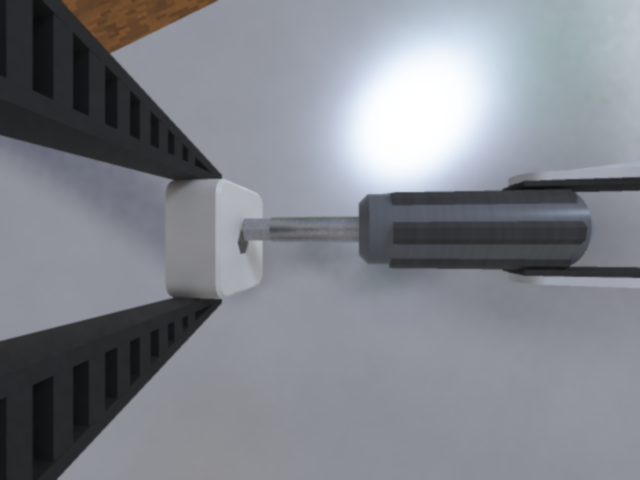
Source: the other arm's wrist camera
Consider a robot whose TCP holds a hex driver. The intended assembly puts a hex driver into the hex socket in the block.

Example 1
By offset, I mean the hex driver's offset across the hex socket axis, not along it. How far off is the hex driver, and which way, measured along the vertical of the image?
4 mm toward the top
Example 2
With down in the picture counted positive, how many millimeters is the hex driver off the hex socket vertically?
-4 mm
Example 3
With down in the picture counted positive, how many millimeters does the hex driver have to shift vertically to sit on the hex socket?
4 mm
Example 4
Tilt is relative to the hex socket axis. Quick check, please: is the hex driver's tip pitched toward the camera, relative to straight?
Yes
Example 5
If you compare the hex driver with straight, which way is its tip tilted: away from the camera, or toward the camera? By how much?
Toward the camera, 2 degrees
